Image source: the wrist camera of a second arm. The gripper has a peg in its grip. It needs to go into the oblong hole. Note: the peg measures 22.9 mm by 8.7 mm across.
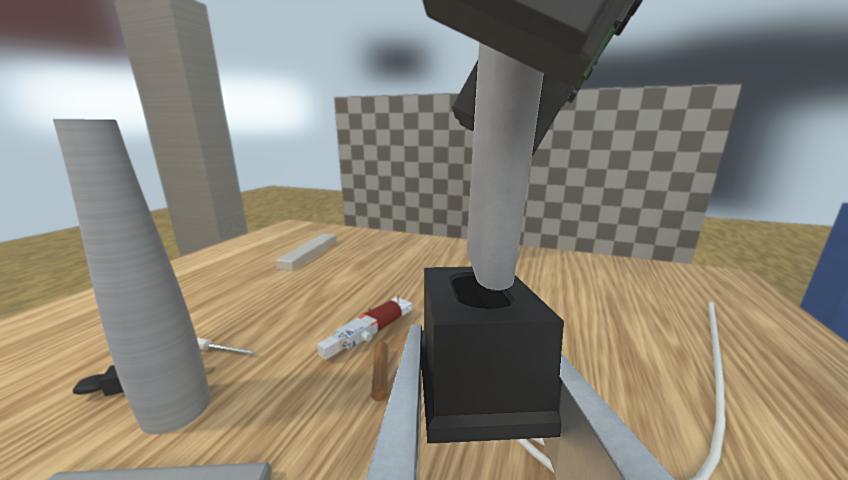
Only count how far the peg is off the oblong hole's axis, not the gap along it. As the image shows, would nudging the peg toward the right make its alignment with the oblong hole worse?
Yes

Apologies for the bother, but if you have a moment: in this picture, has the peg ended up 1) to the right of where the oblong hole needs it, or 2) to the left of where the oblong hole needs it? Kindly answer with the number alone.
1

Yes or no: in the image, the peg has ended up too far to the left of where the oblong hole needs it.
No

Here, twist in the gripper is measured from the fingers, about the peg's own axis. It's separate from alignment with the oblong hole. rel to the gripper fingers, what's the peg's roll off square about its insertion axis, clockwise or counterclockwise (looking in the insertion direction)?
counterclockwise

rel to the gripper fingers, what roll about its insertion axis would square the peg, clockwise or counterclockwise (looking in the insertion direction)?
clockwise

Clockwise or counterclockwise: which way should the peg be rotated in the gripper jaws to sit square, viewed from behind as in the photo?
Clockwise

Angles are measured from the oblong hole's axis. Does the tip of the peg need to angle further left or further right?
Further right

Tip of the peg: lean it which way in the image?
Right

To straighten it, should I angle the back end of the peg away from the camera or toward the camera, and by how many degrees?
Away from the camera, 16 degrees

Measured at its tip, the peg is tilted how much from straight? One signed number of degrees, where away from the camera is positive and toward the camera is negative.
+16°
